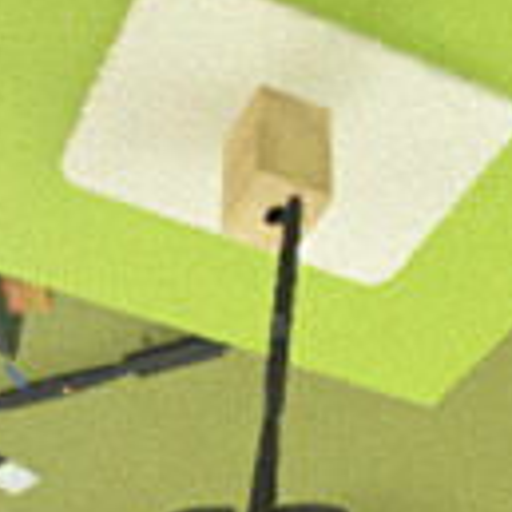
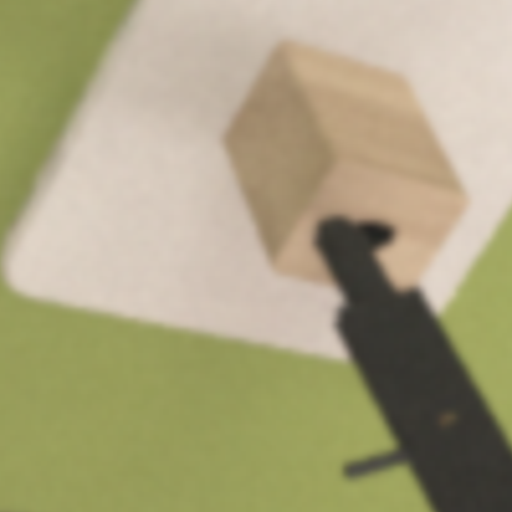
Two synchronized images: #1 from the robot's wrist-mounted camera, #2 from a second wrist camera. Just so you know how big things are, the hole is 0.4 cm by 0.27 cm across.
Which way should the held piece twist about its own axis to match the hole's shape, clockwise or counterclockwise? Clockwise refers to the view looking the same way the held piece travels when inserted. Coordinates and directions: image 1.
clockwise

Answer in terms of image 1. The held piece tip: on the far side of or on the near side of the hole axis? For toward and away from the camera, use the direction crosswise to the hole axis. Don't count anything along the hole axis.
near side

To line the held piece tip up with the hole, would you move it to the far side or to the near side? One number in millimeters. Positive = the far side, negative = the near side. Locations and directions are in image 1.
3.6

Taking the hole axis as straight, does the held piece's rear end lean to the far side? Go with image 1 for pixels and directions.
yes
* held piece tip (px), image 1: (295, 201)
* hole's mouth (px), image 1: (275, 215)
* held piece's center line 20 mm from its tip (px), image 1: (280, 336)
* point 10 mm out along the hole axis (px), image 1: (274, 275)
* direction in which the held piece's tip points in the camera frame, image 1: [0.10, -0.90, 0.43]
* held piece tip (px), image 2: (330, 223)
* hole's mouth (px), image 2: (372, 234)
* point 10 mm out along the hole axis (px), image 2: (412, 323)
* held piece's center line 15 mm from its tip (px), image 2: (412, 370)
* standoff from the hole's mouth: 0.9 mm
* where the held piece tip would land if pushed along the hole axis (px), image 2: (327, 215)
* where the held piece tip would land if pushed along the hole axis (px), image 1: (295, 195)
